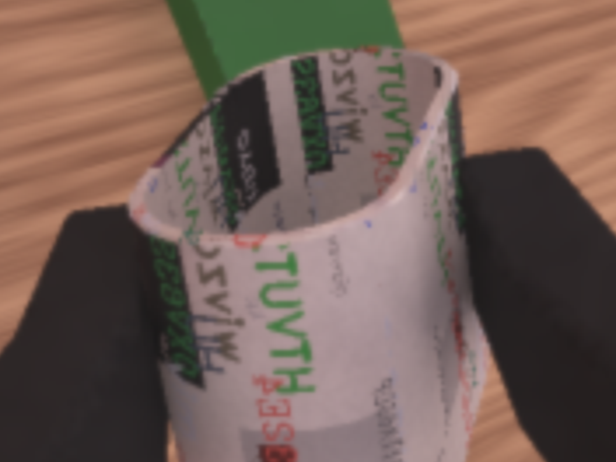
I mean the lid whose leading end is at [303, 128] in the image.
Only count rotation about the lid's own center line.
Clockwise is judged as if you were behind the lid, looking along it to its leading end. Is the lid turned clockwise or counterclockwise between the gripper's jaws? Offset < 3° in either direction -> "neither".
counterclockwise
